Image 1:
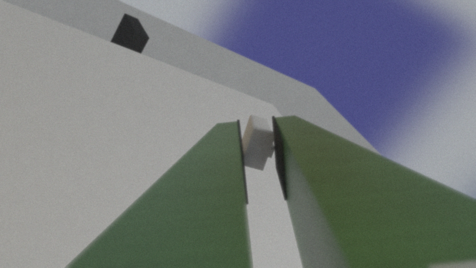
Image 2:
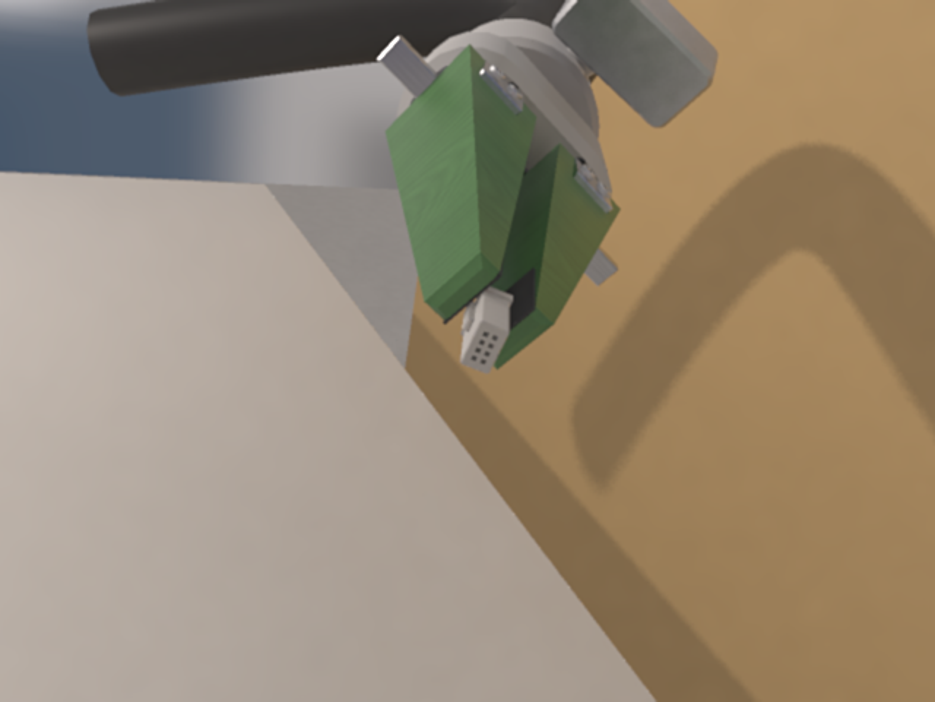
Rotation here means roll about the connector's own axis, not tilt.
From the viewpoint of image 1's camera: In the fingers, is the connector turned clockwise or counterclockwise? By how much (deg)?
23° clockwise
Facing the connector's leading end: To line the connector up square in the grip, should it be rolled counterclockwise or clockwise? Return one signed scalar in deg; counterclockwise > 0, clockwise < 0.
-23
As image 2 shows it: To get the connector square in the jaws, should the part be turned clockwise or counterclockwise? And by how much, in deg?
23° clockwise
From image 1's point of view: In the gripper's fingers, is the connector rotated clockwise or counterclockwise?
Clockwise
